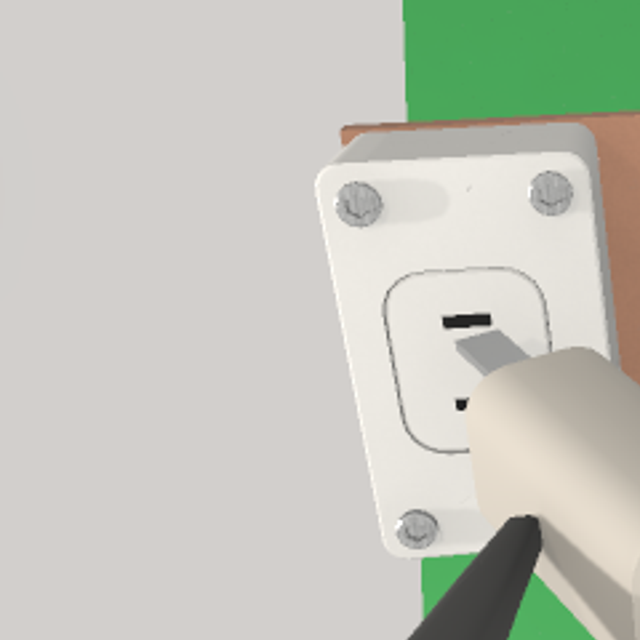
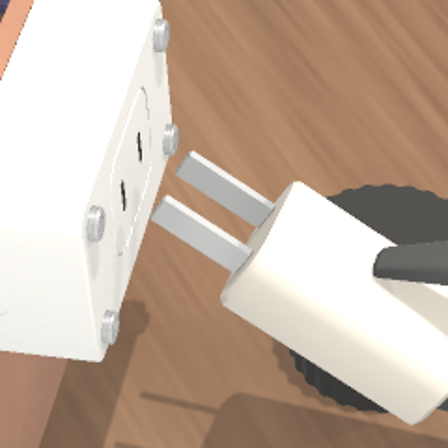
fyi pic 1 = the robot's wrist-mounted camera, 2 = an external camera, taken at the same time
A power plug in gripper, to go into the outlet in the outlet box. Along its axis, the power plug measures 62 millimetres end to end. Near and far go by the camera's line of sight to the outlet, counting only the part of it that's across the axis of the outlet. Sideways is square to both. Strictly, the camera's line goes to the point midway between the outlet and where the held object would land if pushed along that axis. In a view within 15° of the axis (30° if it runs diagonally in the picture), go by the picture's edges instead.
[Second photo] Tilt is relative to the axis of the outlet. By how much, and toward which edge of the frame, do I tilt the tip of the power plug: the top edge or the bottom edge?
26.9° toward the bottom edge

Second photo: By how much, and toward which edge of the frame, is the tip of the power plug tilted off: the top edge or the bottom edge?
26.9° toward the top edge

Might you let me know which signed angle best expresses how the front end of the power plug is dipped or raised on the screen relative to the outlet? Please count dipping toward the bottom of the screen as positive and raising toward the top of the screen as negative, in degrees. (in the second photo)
-26.9°

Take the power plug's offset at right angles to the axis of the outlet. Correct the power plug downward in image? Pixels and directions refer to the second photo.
No

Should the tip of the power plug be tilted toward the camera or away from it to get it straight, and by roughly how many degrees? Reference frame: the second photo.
Away from the camera, 15.7°

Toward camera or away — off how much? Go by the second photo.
1.3 mm away from the camera.
